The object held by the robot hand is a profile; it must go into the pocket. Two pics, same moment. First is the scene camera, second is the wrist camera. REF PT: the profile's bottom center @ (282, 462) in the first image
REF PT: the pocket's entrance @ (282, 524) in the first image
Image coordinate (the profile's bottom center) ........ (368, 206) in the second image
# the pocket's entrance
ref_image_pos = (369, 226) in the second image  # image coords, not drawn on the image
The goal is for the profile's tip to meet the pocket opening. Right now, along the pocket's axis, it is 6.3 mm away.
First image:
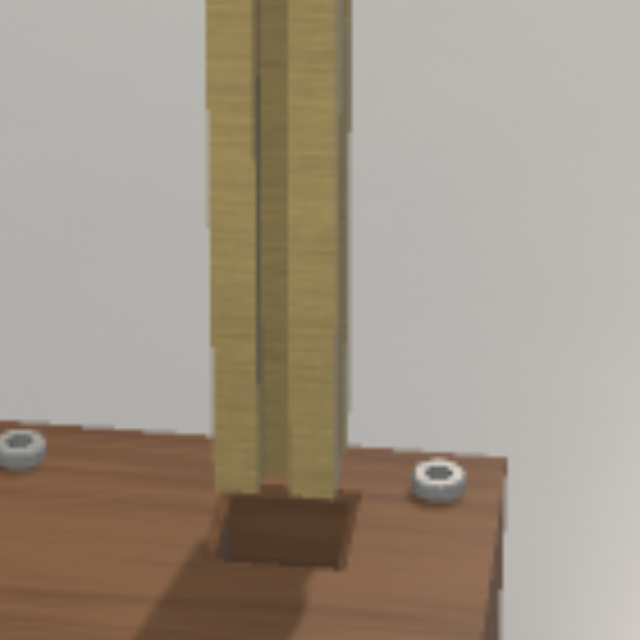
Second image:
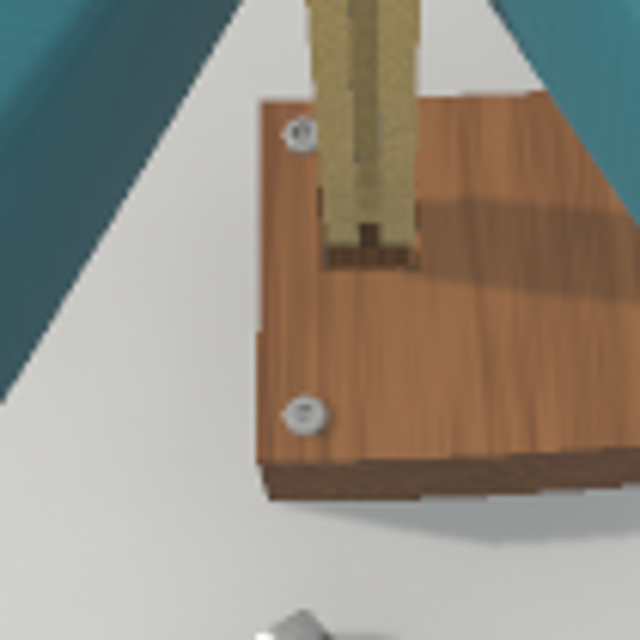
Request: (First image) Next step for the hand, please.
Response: It's lined up and straight, so slide it straight in.
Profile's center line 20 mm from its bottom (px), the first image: (281, 254)
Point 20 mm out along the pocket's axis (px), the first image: (281, 321)
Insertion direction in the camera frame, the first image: [0.05, 0.87, 0.49]
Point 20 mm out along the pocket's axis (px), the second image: (367, 159)
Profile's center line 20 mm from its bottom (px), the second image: (366, 135)
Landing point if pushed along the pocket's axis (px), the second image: (369, 226)
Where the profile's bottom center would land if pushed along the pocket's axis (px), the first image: (282, 524)
